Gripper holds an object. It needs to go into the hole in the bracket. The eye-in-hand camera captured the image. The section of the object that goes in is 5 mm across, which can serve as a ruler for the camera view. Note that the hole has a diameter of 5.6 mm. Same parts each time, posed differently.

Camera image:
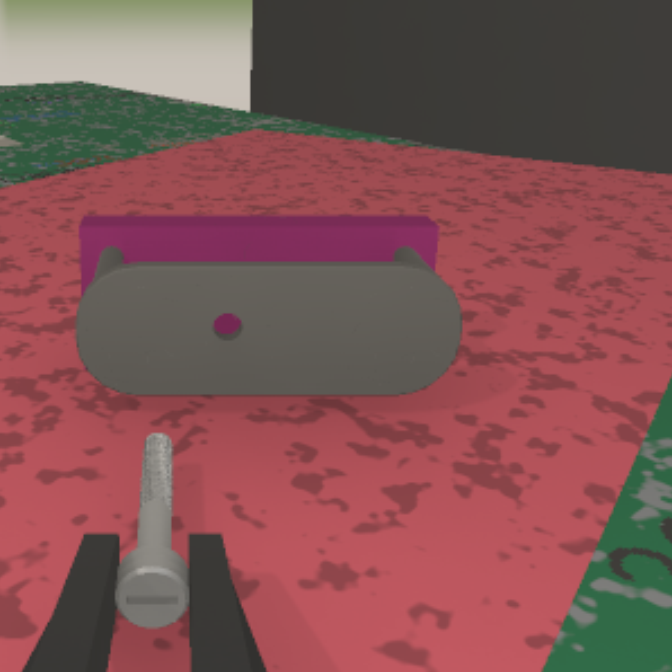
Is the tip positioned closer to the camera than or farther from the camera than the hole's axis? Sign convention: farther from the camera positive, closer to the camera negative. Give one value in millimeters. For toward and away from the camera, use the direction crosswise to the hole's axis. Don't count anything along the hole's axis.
+12.4
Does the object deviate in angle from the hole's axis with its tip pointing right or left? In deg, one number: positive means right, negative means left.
0
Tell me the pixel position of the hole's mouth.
x=227, y=327
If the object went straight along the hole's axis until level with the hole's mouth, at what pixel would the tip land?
x=160, y=389
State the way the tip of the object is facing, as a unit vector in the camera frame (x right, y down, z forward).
[0.00, -0.30, 0.95]

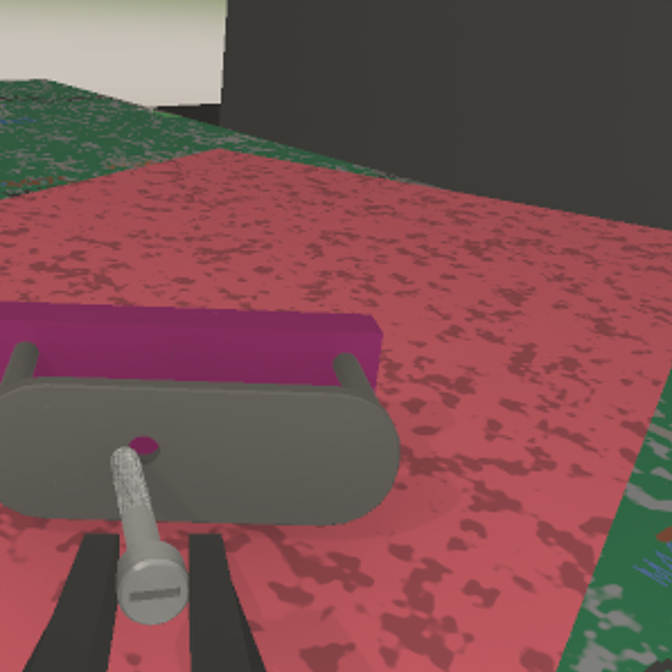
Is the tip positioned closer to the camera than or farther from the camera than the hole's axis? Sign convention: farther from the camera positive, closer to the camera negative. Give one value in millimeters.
+1.3
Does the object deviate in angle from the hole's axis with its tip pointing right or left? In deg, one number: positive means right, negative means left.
-8
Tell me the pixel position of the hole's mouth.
x=143, y=450
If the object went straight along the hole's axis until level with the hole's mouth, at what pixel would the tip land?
x=124, y=456
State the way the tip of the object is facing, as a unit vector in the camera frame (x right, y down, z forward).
[-0.16, -0.21, 0.96]

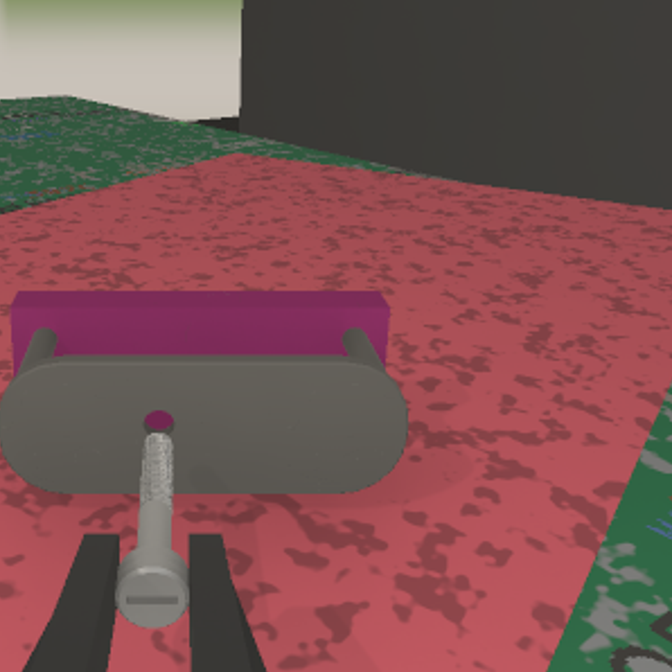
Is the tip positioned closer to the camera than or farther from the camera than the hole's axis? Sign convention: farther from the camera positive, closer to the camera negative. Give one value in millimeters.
0.0
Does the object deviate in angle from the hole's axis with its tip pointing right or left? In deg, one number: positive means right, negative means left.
0
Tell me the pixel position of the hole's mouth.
x=158, y=424
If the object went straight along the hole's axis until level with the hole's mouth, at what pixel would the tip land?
x=158, y=424
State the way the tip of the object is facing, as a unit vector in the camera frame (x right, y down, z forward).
[0.00, -0.30, 0.95]

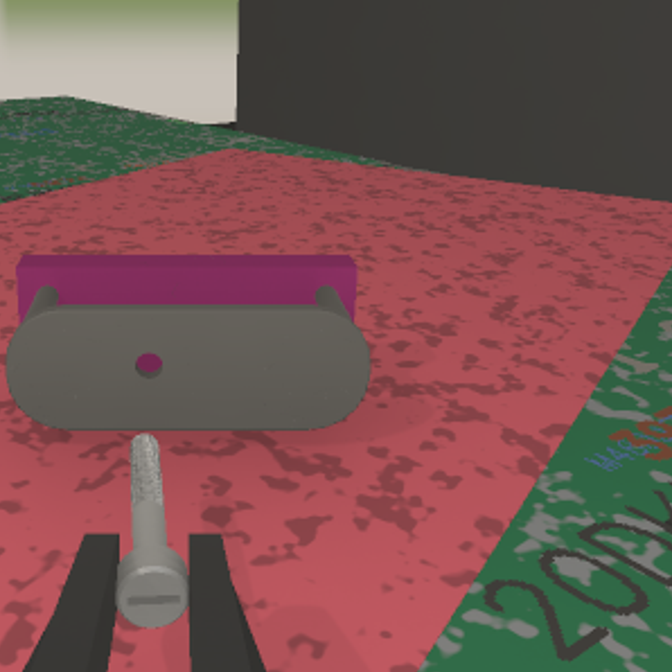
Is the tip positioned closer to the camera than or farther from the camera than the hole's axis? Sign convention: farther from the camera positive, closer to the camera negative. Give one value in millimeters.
+2.4
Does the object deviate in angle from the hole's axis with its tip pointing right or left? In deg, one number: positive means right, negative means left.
-4
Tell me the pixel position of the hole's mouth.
x=149, y=365
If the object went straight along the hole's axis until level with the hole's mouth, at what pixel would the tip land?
x=149, y=376
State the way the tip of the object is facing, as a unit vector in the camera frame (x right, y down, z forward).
[-0.07, -0.29, 0.95]

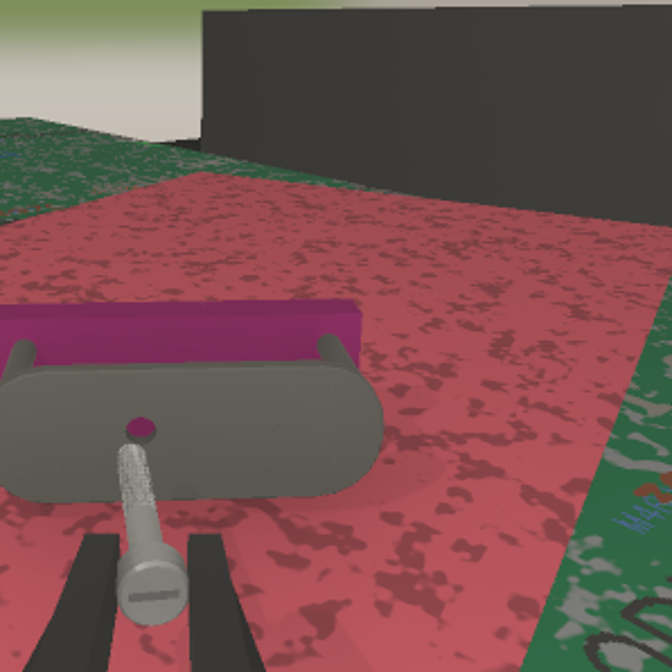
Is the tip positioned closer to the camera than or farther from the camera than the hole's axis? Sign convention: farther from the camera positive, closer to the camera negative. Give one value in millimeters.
+0.1
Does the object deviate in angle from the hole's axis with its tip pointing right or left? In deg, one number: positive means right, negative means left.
-5
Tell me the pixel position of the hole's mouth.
x=141, y=431
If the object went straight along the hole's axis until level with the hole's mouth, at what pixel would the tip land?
x=131, y=431
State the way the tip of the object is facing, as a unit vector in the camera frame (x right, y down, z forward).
[-0.13, -0.23, 0.96]

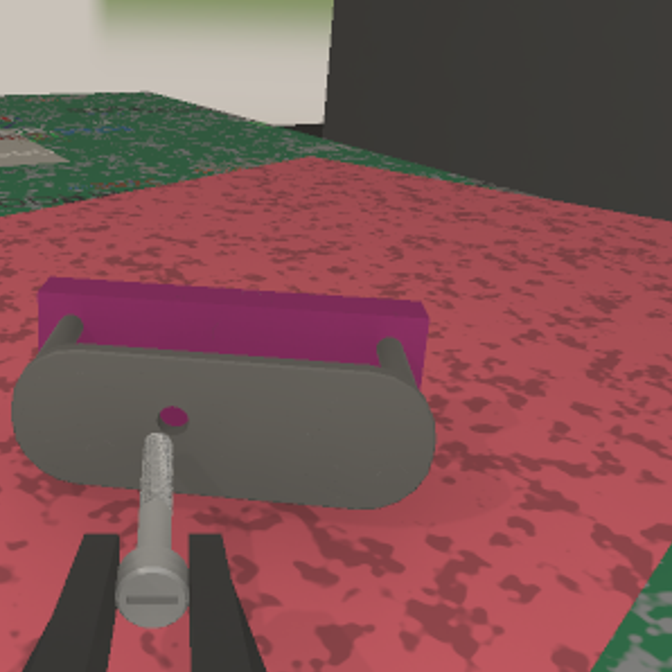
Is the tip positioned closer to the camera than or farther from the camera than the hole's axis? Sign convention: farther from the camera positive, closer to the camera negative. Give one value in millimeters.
+3.0
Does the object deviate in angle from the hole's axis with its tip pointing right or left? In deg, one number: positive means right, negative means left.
-6
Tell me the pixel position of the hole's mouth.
x=172, y=420
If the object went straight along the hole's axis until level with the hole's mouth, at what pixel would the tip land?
x=161, y=433
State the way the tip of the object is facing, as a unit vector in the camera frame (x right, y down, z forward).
[0.00, -0.30, 0.95]
